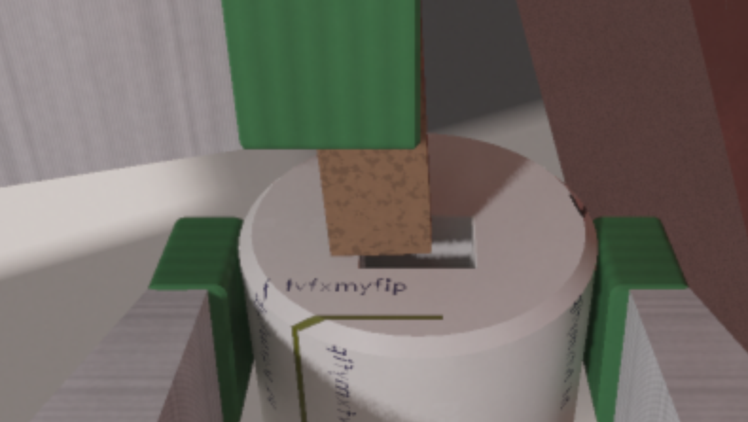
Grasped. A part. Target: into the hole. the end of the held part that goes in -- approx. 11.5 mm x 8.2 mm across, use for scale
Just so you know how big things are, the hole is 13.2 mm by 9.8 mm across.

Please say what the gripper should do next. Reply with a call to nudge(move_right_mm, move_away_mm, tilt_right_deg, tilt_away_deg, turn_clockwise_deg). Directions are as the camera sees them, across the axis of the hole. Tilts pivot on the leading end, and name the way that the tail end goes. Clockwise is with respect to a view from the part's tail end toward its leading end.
nudge(4.2, -0.6, 3, 1, 0)
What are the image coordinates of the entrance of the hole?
[417, 240]
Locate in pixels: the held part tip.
[382, 232]
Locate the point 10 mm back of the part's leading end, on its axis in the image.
[375, 161]
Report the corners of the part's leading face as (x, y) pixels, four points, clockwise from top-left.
[334, 213], [431, 209], [431, 253], [330, 256]
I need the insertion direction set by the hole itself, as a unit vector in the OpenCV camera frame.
[0.00, 0.76, 0.65]
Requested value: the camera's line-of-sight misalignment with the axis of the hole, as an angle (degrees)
52
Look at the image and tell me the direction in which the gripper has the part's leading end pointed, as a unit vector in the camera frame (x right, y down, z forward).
[0.05, 0.75, 0.66]
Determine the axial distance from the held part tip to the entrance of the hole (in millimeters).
0.8
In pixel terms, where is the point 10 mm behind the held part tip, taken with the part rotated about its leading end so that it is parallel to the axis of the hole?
[379, 160]
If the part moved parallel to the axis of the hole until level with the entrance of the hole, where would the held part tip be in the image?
[382, 238]
